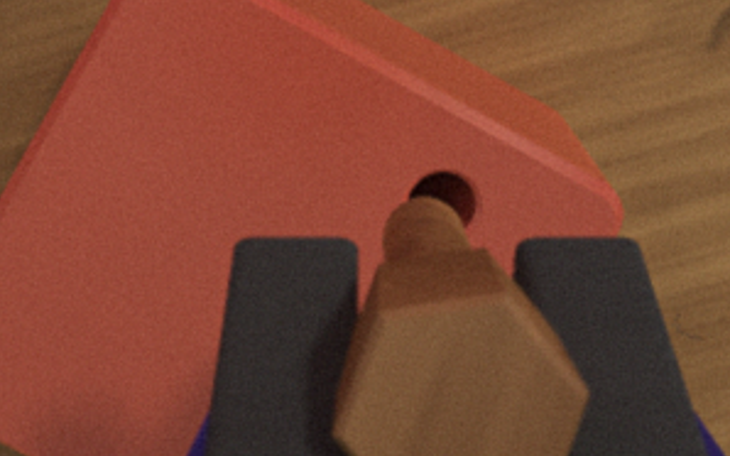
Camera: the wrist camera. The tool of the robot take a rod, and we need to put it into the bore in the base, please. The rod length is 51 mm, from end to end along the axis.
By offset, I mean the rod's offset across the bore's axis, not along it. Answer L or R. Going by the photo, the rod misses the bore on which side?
L
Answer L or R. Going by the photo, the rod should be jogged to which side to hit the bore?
R
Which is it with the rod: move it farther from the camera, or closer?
Move it farther from the camera, 10.3 mm.
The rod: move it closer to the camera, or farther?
Farther
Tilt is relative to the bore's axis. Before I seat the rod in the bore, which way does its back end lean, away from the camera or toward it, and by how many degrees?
Toward the camera, by 13 degrees.
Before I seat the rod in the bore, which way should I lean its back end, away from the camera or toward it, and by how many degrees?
Away from the camera, by 13 degrees.
